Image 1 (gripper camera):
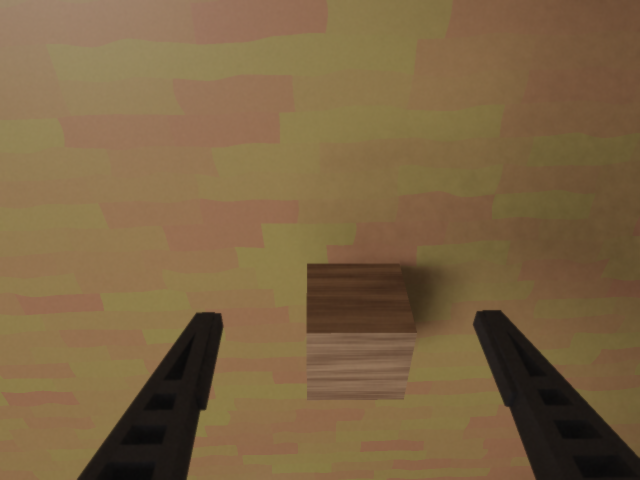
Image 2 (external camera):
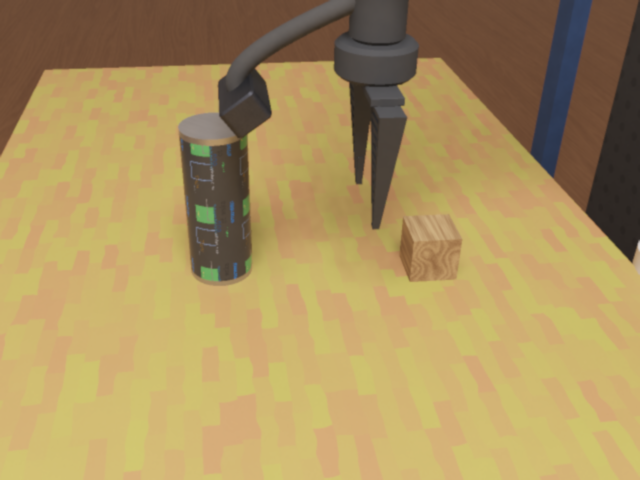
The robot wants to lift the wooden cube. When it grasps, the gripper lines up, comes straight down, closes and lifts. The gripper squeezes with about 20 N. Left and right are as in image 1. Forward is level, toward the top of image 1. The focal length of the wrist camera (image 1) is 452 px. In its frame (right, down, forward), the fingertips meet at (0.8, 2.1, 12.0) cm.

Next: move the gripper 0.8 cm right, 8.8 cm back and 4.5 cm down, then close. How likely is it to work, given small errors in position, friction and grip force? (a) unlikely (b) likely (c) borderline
a

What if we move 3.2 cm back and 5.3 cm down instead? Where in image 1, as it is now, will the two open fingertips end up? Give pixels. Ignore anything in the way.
(253, 280) and (419, 279)

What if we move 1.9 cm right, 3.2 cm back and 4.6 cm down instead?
(299, 291) and (471, 289)
